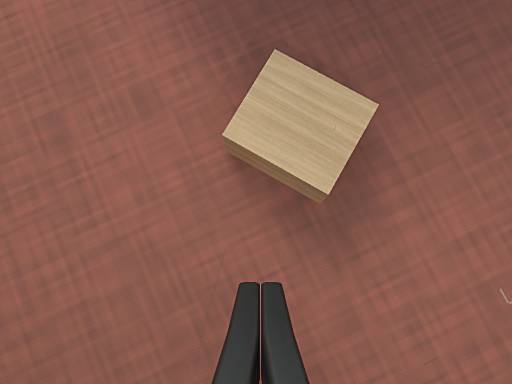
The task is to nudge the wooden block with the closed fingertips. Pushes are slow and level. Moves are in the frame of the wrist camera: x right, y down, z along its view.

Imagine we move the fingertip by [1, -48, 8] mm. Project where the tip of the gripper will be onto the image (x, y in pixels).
[262, 124]

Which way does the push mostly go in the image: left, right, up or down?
up

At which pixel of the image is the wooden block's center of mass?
[298, 129]

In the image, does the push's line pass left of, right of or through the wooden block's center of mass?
Left of it

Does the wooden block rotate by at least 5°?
Yes.
